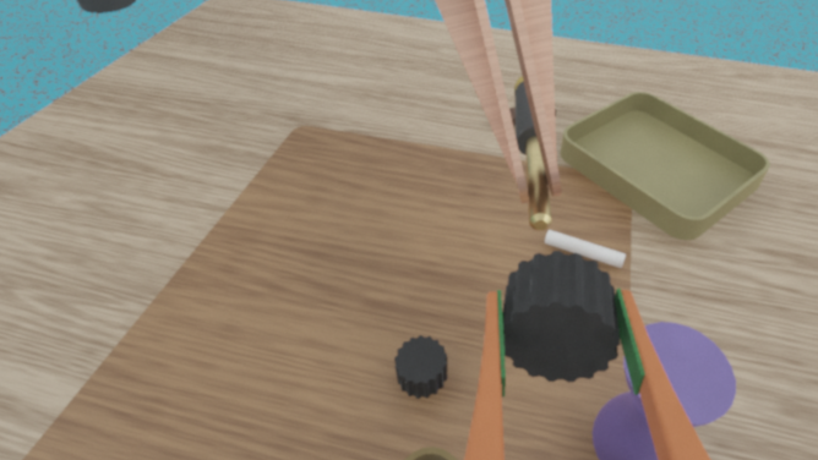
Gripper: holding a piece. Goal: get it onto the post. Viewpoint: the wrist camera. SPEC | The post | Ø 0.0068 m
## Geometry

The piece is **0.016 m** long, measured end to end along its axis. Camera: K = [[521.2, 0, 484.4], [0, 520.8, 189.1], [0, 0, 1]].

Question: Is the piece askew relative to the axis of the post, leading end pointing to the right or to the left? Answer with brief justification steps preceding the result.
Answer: Leading end at (559, 291)
10 mm back along its center line: (558, 322)
If it were straight, that would be at (562, 324)
The difference has a component of 3.9 px to the left
At about 4.39 px/mm, that's 3.9 / 4.39 = 0.9 mm
Its rear end leans asin(0.9 / 10) = 5° that way, so its leading end points to the right
Answer: Right

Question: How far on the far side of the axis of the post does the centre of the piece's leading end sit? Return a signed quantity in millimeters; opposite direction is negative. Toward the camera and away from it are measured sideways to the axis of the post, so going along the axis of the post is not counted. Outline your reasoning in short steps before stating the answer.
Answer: Leading end at (559, 291), post at (540, 225)
Gap along the axis ≈ 30.8 mm
Pushed straight on, it lands at (551, 212)
Its miss has a component of 11.6 px nearer to the camera
Scale that way ≈ 2.6 px/mm
Offset = 11.6 / 2.6 = 4.5 mm
Answer: -4.5

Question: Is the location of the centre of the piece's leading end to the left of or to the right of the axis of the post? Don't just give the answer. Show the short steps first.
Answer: Leading end at (559, 291), post at (540, 225)
Gap along the axis ≈ 30.8 mm
Pushed straight on, it lands at (551, 212)
Its miss has a component of 11.7 px to the right
Scale that way ≈ 3.4 px/mm
Offset = 11.7 / 3.4 = 3.4 mm
Answer: Right

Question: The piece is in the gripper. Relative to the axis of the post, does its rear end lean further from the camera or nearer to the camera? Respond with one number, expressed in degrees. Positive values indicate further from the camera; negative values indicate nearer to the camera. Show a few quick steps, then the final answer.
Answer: If it were straight, the piece would be seen about 48° from end-on
It's seen about 45° from end-on
Its rear end leans 48 - 45 = 3° nearer to the camera, so its leading end points further from the camera
Answer: -3

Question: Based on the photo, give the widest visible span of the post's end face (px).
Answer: 13

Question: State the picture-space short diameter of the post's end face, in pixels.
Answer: 10

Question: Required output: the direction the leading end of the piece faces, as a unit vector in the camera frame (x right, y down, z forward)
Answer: [0.13, -0.56, 0.82]

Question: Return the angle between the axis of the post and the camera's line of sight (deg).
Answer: 40

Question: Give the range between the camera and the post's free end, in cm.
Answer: 15.7 cm

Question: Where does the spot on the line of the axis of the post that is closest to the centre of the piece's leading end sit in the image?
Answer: (546, 304)
